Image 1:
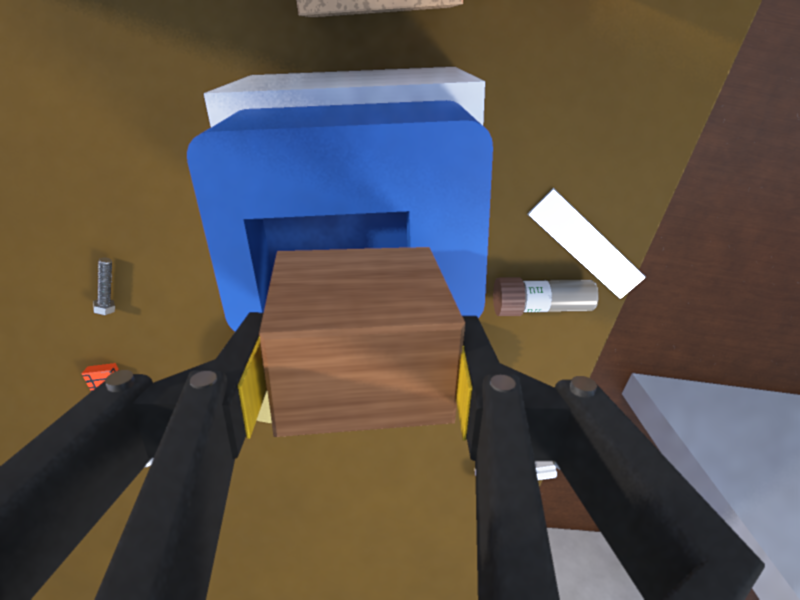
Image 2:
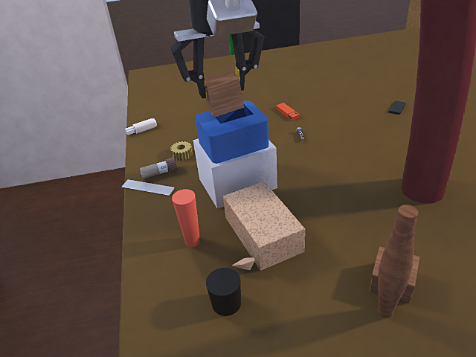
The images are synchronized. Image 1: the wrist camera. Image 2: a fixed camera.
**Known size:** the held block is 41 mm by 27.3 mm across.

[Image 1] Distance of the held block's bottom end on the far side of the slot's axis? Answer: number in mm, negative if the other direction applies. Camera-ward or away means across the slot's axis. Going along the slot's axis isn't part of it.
3.2

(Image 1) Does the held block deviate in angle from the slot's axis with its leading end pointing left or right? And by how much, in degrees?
4.9° left

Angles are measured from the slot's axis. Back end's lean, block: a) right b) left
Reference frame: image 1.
a

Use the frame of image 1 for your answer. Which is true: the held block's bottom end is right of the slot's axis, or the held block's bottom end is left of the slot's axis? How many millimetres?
7.4 mm right

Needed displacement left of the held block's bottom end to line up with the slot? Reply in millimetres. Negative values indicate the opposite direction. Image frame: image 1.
7.4

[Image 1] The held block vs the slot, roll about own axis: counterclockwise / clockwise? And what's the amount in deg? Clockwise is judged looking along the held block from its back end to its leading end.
3.5° clockwise

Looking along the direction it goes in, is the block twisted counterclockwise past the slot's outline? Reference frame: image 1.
No.

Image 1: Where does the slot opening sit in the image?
(332, 267)

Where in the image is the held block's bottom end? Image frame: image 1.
(355, 291)

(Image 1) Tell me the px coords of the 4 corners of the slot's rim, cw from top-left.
(243, 219), (409, 211), (412, 311), (263, 319)

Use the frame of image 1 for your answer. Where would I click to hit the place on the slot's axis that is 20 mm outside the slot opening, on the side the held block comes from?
(326, 300)

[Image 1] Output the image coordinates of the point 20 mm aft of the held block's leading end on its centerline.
(359, 329)

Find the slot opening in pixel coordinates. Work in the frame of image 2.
(232, 113)

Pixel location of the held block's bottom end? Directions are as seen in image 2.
(225, 108)

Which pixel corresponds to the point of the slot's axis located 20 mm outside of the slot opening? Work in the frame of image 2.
(231, 99)

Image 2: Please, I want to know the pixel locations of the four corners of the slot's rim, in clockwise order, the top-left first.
(211, 112), (243, 103), (253, 114), (220, 123)

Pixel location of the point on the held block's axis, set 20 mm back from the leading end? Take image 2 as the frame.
(222, 94)

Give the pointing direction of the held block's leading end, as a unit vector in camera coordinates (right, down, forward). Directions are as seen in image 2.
[0.16, 0.76, 0.64]

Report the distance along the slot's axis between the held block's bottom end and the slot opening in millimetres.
7.2 mm

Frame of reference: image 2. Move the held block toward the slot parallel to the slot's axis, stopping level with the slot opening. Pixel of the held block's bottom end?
(226, 113)

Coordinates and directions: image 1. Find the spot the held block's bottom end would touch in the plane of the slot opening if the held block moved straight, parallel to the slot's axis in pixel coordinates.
(356, 280)

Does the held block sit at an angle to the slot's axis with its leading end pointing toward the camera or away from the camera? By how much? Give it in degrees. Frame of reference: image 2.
1.5° away

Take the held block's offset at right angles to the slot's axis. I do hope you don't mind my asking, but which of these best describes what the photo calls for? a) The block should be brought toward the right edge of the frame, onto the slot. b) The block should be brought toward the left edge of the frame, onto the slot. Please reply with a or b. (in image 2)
a

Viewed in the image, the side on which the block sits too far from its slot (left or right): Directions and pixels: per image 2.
Left

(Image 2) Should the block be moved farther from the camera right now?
No

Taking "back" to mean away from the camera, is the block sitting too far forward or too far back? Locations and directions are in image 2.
too far back
